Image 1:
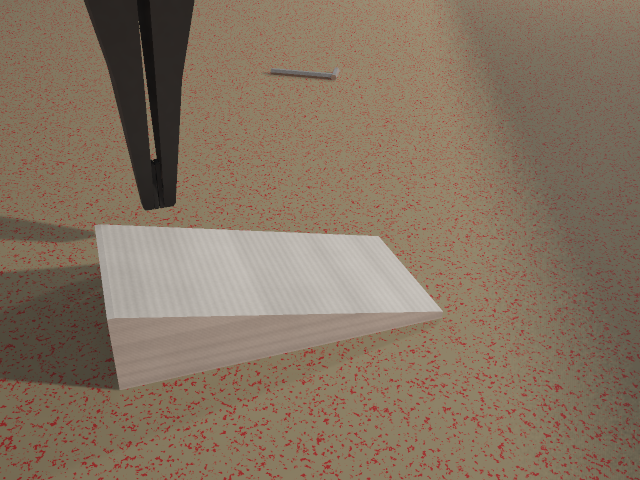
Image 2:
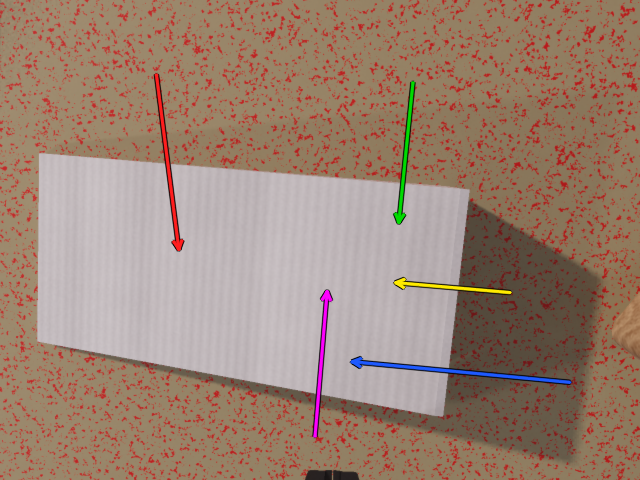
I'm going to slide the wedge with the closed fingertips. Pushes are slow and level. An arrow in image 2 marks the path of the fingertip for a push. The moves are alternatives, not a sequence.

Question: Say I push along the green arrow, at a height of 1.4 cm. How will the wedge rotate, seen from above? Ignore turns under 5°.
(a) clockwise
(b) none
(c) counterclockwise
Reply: a

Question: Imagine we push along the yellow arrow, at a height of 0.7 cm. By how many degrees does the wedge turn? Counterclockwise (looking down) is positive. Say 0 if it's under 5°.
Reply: 0

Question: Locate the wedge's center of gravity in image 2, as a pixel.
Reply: [286, 275]
